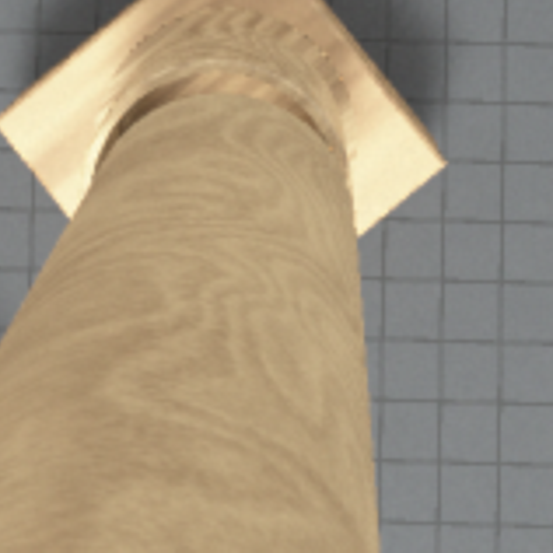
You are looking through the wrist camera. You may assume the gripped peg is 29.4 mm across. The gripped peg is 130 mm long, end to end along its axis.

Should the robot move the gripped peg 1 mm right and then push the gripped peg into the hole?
No. That move goes the wrong way. Shift the gripped peg 1 mm left. Then push it straight in.
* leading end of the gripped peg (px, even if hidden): [221, 224]
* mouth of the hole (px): [215, 200]
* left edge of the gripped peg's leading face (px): [104, 222]
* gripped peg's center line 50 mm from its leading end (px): [178, 417]
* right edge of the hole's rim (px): [341, 200]
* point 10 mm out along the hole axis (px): [211, 222]
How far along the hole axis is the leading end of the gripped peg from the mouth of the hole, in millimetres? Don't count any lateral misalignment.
Unclear from nearly end-on: probably 2 to 22 mm. A side view would settle it.
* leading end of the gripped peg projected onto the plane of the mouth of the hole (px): [225, 199]
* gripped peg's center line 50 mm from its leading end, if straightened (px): [195, 394]
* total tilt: 2°
